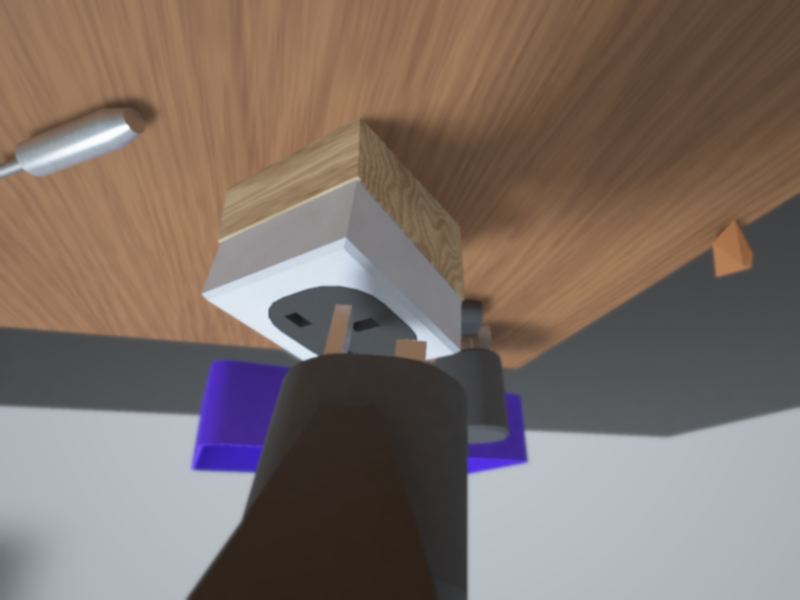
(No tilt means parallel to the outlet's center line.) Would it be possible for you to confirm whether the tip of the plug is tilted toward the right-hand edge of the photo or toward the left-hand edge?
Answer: It is tilted toward the right-hand edge.
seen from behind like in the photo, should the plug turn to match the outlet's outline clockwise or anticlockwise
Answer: anticlockwise
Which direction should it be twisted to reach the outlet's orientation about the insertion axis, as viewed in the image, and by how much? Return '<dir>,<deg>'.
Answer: counterclockwise,31
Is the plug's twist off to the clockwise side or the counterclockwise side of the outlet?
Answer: clockwise
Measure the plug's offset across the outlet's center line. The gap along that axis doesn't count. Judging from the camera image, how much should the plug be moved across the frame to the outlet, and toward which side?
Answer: 11.7 mm toward the left
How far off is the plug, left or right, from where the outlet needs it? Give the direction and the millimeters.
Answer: 11.7 mm right
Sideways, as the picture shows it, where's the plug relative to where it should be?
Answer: Too far right
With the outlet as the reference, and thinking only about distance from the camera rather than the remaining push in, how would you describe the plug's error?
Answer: Closer to the camera than the target
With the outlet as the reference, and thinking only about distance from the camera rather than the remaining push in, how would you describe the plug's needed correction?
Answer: Further from the camera
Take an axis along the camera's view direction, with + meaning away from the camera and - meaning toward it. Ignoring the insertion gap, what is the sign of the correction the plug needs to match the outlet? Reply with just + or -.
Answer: +
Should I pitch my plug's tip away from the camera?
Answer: No.
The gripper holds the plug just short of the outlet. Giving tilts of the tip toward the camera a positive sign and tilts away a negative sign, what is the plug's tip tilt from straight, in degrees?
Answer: -8°
